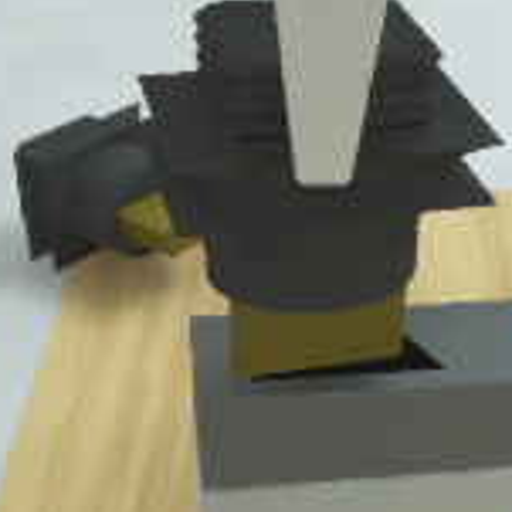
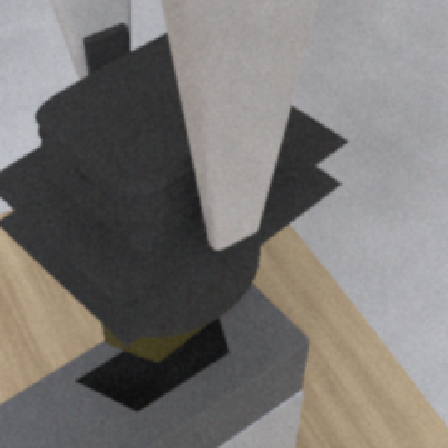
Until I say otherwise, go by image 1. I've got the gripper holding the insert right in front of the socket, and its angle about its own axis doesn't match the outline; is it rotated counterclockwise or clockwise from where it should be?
It's rotated 7° counterclockwise from where it should be.
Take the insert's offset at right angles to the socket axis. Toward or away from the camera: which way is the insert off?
Toward the camera
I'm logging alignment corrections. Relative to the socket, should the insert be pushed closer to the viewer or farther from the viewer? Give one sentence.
It should be pushed farther from the viewer.
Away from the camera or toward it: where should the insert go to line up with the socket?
Away from it
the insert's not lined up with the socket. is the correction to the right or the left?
to the right
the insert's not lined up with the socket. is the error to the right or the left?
to the left
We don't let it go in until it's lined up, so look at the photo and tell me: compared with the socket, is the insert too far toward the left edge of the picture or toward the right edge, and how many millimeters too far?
Toward the left edge, 6.8 mm
